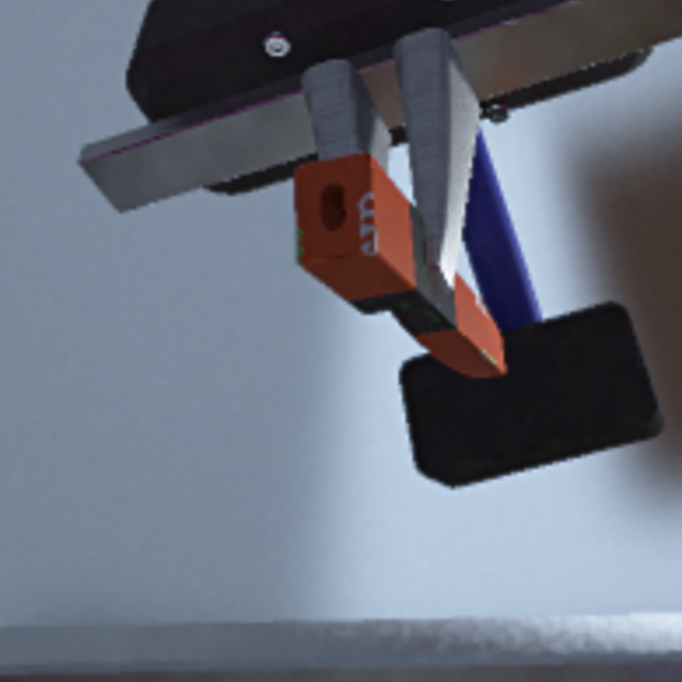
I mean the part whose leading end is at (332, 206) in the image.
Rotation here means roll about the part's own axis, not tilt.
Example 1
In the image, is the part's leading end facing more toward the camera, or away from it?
Toward
